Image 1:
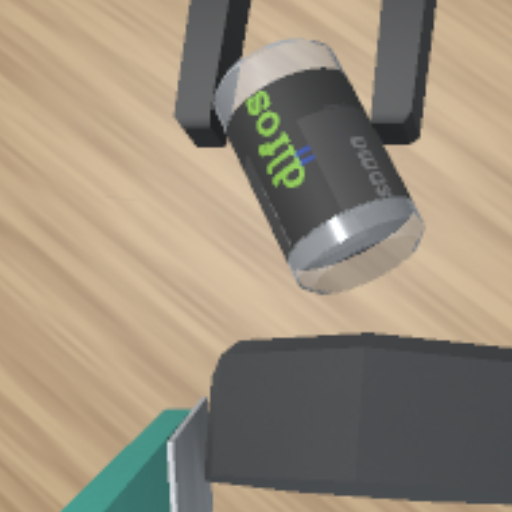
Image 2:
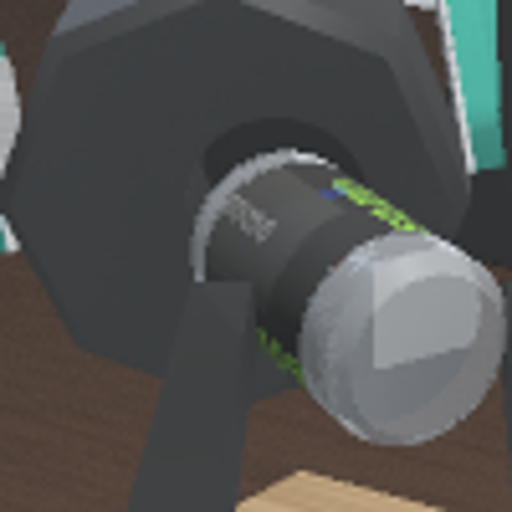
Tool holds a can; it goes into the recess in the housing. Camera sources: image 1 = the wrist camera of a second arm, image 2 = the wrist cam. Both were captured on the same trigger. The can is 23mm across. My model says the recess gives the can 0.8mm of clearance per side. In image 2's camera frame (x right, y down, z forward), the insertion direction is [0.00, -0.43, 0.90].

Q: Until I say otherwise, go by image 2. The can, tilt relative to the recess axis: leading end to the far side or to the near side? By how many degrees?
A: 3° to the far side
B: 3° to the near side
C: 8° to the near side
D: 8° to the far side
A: D
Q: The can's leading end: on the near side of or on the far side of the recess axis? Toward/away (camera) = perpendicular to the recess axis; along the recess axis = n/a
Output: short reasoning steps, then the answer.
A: Image 2: leading end at [269, 234], recess at [278, 203]
Image 1: leading end at [367, 265], recess at [363, 367]
Let g be the gap along the axis, d the offset away from image 2's camera, and s the offset to the right in image 2
s ≈ -0.5 mm
In image 2 it looks 4.1 mm out along the axis: 0.41 g + 0.91 d = 4.1
In image 1 it looks 16.6 mm out along the axis: 0.99 g - 0.15 d - 0.06 s = 16.6
Solving: g = 16.3 mm, d = -2.8 mm
So: Near side
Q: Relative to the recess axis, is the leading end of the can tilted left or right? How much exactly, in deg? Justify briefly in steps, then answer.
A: Leading end at [269, 234]
30 mm back along its center line: [383, 322]
If it were straight, that would be at [250, 347]
The difference has a component of 127.9 px right
At about 8.97 px/mm, that's 127.9 / 8.97 = 14.3 mm
Its tail end leans asin(14.3 / 30) = 28° that way, so its leading end points left
So: Left, 28°
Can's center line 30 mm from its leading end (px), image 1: [292, 117]
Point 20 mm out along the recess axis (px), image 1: [372, 249]
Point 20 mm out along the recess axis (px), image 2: [268, 267]
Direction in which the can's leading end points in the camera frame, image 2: [-0.49, -0.34, 0.80]
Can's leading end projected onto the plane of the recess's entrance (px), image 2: [278, 183]
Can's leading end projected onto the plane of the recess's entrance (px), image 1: [360, 364]
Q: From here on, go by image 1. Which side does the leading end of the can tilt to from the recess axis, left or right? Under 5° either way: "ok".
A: Right
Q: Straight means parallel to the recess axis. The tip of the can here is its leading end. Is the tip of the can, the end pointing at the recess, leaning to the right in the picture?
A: Yes
